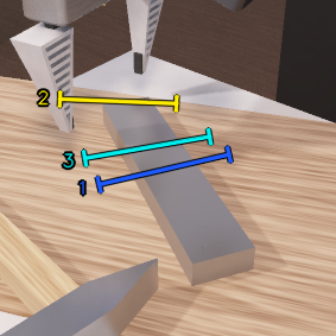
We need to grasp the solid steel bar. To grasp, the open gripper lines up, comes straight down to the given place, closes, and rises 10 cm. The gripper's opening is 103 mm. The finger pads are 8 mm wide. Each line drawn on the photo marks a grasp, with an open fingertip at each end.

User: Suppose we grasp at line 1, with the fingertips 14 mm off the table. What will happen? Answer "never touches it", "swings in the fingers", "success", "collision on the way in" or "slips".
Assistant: success
